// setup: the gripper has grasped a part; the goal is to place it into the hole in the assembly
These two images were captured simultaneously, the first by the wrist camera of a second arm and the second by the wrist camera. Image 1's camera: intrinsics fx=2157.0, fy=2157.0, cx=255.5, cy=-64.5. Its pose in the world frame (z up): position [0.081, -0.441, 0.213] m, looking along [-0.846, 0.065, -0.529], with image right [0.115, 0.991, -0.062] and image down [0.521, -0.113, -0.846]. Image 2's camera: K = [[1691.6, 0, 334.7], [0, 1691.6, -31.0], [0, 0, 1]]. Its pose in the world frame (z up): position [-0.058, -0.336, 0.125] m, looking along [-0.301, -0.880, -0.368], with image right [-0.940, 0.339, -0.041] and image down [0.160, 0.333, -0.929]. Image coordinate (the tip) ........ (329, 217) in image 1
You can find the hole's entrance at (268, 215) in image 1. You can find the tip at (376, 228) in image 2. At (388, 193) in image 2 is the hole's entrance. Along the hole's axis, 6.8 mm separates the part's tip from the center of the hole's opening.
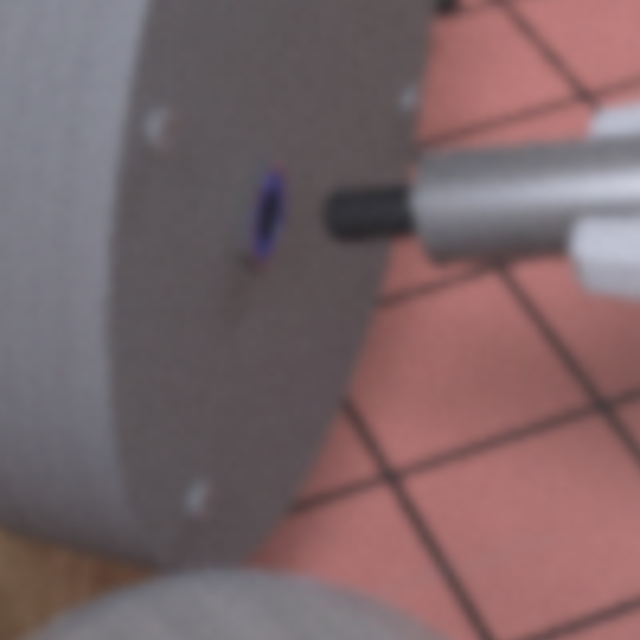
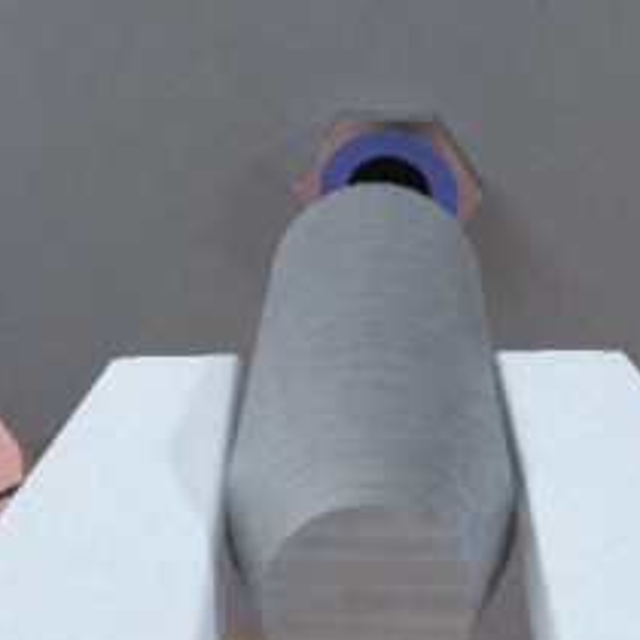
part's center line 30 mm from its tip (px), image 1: (618, 194)
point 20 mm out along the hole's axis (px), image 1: (453, 251)
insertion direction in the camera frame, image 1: [-0.93, -0.14, 0.34]
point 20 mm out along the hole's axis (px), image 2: (349, 369)
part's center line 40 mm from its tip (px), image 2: (369, 522)
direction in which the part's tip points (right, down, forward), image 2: [0.03, -0.14, 0.99]
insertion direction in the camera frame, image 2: [0.14, -0.37, 0.92]
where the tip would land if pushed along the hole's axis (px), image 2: (388, 176)
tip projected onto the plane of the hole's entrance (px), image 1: (268, 205)

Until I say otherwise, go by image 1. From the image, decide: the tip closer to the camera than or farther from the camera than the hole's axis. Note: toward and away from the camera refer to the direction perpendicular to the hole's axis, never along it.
closer

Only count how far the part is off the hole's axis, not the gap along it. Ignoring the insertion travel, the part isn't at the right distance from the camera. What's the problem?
It's too close to the camera.

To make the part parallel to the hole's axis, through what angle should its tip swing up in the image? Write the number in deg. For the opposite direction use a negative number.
15

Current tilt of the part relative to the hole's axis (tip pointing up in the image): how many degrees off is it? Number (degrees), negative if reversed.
-15

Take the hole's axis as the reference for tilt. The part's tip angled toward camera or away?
away

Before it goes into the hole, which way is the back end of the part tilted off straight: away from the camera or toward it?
The back end is tilted 4° toward the camera.

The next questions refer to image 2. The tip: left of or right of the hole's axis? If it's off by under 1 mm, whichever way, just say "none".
none
